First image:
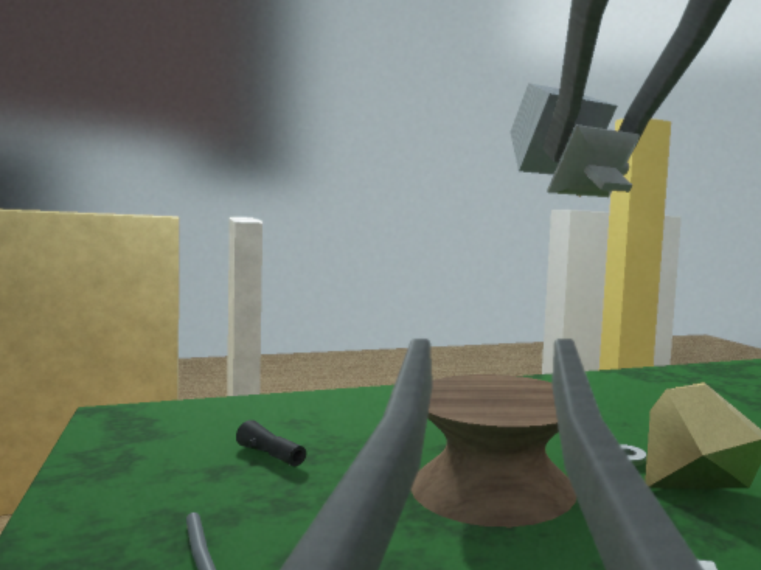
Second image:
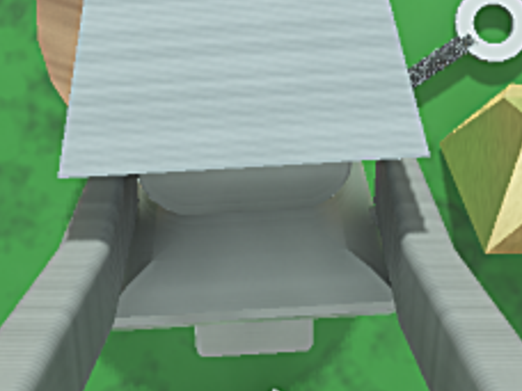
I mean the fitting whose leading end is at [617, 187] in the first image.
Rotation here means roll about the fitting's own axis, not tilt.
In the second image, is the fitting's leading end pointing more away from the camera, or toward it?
away

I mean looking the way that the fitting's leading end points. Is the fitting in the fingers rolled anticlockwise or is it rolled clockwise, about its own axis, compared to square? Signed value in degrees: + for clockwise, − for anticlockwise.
-2

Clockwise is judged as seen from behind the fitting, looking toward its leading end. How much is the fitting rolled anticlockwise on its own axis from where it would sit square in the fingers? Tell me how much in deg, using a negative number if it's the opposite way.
2
